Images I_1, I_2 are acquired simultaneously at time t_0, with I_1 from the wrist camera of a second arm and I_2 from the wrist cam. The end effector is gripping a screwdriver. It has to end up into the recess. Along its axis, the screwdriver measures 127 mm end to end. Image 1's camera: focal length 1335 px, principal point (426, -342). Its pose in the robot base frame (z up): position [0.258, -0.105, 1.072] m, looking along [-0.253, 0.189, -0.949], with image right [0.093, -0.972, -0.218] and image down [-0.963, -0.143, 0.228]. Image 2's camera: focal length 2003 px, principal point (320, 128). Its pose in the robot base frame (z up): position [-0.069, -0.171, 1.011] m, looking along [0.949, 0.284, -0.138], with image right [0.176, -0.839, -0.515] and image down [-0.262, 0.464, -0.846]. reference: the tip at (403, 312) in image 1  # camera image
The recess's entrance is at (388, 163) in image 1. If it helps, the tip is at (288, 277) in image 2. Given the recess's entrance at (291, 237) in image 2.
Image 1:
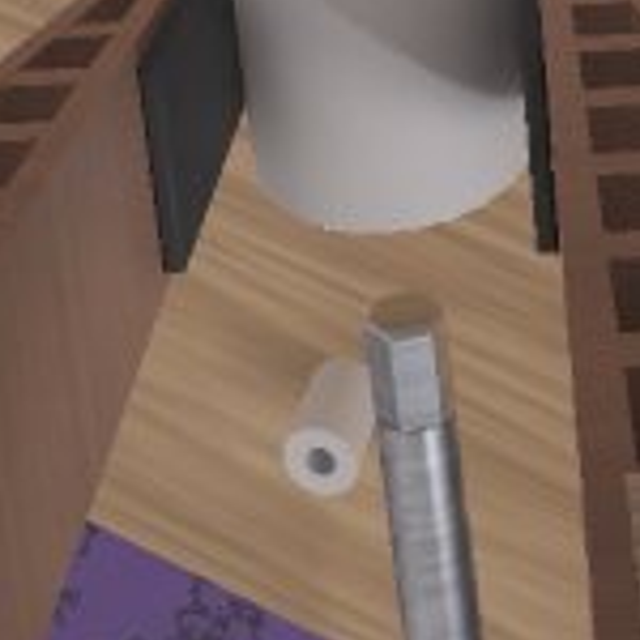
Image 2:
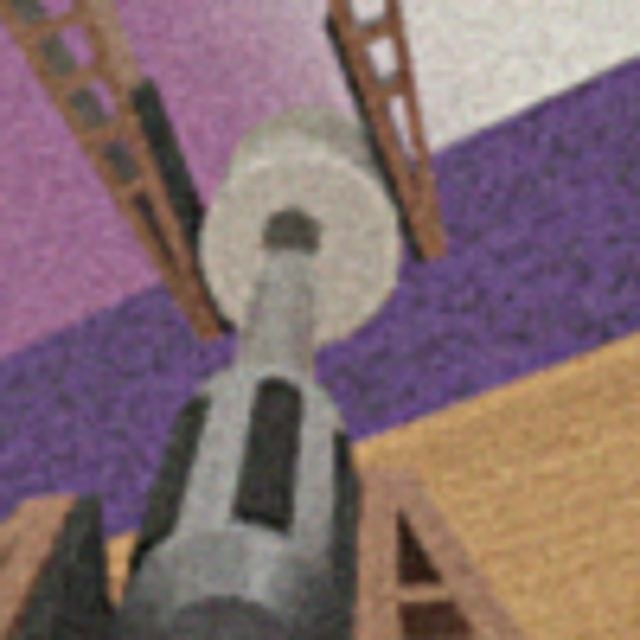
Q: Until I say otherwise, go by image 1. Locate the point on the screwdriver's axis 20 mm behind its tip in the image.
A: (425, 492)

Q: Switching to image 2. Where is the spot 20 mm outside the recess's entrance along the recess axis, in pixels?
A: (284, 270)

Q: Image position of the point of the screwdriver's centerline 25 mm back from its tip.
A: (281, 319)

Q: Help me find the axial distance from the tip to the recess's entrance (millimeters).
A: 17

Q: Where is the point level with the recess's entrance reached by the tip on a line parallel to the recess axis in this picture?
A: (293, 249)

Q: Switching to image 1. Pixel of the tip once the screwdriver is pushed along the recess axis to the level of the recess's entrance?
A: (386, 153)

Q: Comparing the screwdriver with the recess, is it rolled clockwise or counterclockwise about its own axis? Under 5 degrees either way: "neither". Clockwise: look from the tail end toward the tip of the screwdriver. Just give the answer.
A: clockwise

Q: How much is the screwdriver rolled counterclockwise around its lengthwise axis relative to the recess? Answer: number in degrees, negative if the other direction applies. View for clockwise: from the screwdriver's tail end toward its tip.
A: -14

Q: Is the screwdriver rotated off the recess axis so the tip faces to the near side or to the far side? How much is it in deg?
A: 2 degrees to the far side

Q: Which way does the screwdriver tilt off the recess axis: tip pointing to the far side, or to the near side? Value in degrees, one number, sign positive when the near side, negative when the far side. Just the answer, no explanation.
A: -2

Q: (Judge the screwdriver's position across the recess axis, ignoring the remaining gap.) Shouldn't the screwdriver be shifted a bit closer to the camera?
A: Yes

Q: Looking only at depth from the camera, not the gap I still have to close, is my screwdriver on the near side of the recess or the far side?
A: It's on the far side.
